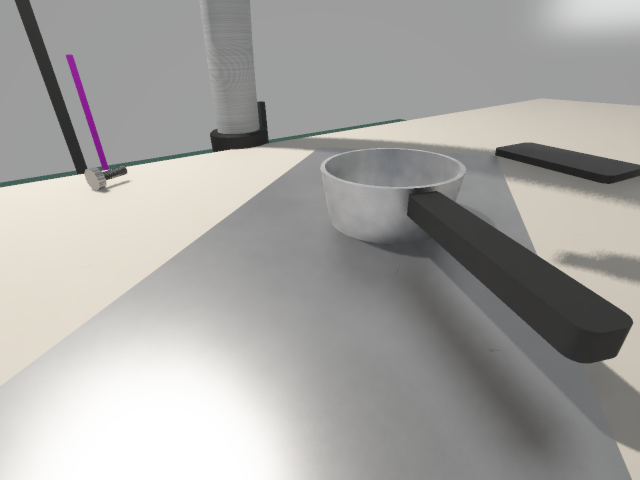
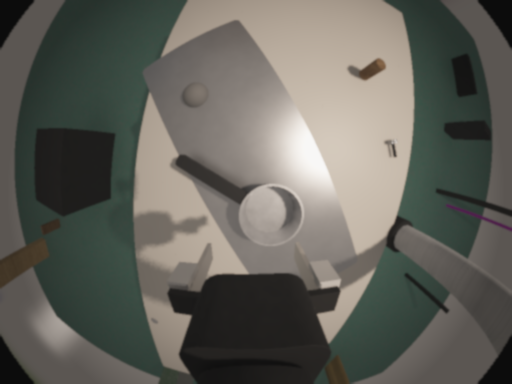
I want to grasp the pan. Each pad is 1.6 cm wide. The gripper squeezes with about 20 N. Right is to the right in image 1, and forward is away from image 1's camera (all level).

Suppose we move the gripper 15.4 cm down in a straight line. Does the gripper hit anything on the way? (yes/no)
no
